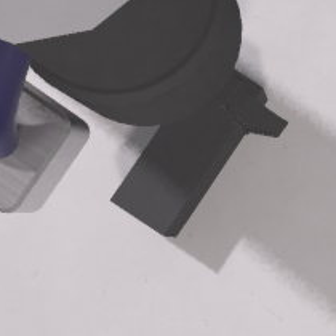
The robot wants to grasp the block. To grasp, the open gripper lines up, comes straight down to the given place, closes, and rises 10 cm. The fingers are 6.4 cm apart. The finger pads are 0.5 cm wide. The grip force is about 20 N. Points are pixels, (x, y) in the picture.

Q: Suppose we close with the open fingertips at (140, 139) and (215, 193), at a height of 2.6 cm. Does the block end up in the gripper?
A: Yes.
